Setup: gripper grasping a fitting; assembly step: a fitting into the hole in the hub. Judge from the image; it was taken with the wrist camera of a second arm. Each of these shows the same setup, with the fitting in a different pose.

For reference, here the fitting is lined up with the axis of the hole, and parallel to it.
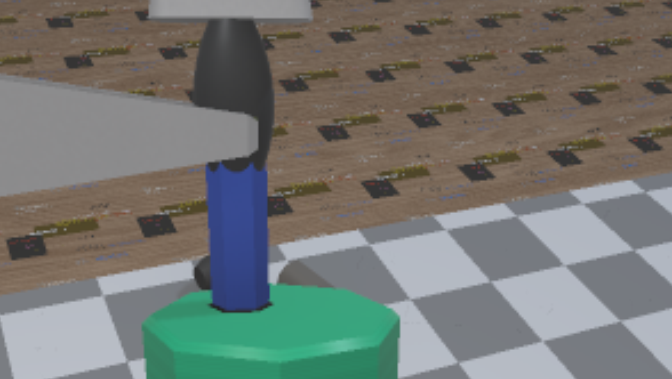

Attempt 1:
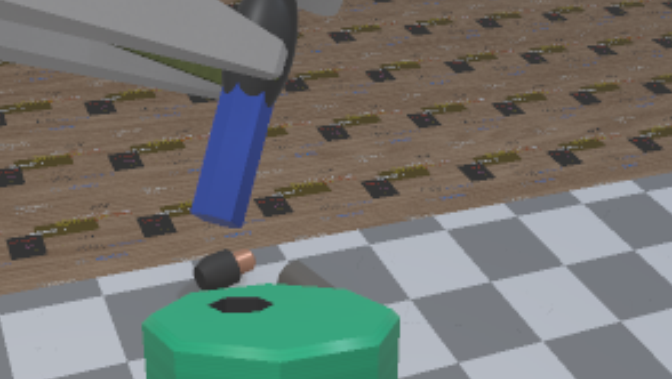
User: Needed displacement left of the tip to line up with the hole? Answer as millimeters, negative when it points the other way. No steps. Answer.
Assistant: -3.3
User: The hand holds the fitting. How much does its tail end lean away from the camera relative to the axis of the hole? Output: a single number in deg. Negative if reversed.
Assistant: +18
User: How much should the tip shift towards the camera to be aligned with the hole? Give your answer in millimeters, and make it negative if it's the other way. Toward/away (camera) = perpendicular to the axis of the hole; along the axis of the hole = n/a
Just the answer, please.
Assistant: +13.1
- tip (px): [216, 221]
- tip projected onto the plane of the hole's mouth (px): [219, 284]

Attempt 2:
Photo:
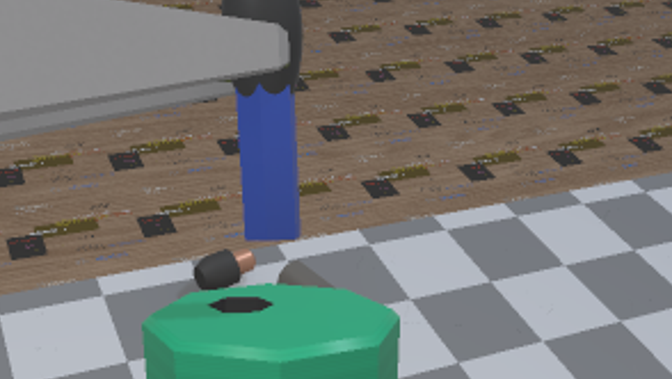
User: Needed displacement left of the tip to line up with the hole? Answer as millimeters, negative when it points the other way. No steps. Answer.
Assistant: +5.1
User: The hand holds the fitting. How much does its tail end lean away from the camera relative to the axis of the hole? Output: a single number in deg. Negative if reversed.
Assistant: +8
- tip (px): [273, 239]
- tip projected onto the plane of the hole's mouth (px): [274, 304]

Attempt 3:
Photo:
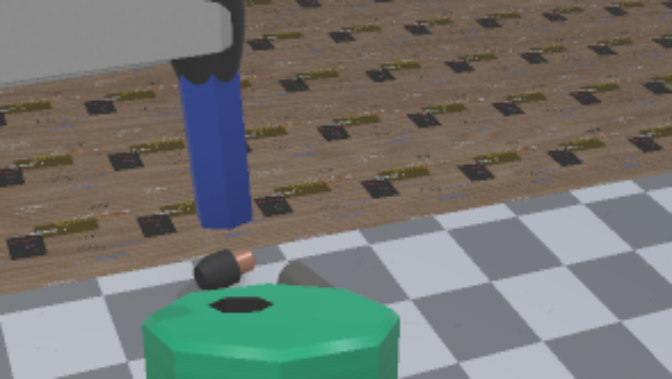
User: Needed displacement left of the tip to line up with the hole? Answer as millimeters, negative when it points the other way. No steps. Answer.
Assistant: -1.9
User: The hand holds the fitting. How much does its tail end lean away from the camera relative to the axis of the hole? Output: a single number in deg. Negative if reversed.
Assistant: -13
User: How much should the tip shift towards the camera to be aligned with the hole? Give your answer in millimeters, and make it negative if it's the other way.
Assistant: -0.1
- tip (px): [224, 219]
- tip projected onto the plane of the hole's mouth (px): [228, 304]

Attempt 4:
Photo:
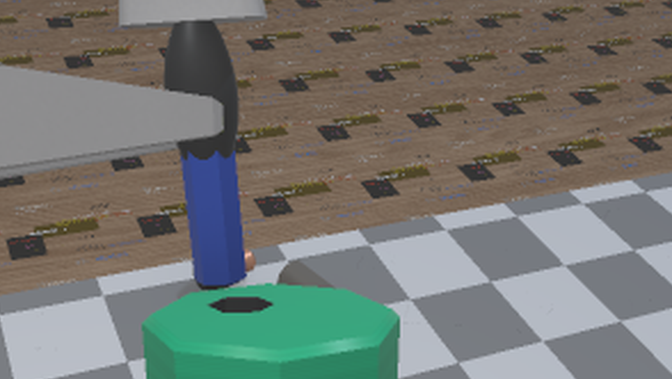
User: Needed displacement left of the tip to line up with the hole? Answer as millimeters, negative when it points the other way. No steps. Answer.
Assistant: -3.0
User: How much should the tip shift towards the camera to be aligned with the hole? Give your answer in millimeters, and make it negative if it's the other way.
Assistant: +13.1
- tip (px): [220, 279]
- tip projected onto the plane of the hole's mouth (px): [221, 284]

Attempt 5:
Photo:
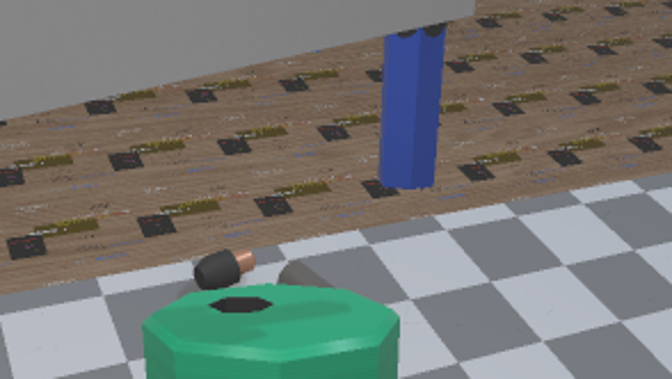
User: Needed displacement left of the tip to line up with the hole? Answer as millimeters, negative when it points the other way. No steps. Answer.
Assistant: +24.5
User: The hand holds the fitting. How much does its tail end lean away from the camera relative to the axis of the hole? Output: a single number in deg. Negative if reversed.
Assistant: -4
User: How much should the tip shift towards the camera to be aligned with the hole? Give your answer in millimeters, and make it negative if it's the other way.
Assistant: +3.0
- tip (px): [405, 184]
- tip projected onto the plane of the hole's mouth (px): [400, 300]

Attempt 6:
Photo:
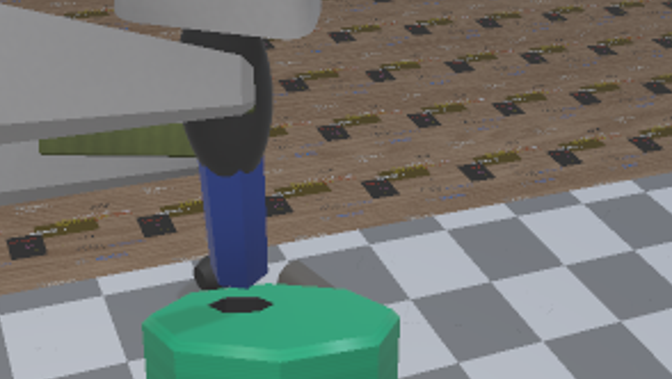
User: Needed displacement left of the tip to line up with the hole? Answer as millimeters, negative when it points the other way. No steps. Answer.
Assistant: -0.1
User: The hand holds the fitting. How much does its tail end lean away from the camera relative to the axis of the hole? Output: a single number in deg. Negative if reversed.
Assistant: -32
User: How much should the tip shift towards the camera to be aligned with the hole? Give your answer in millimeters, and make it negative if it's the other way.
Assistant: -2.0
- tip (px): [239, 270]
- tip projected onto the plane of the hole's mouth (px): [240, 308]

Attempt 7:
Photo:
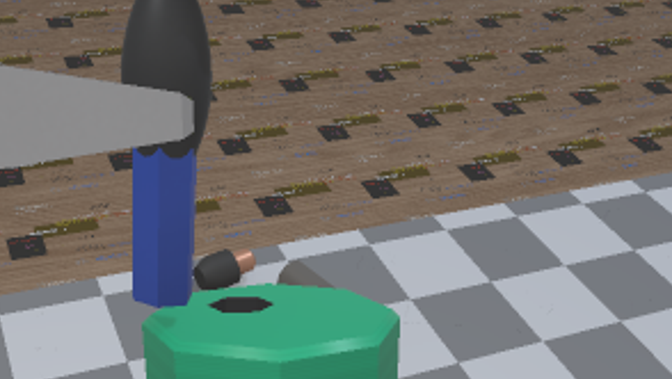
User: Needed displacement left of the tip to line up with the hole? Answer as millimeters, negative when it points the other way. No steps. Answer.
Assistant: -11.2
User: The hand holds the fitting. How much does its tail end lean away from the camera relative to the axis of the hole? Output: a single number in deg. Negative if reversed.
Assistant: -4
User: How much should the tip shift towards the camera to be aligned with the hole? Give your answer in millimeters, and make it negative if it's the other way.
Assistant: -7.3
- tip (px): [163, 298]
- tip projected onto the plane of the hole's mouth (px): [164, 320]
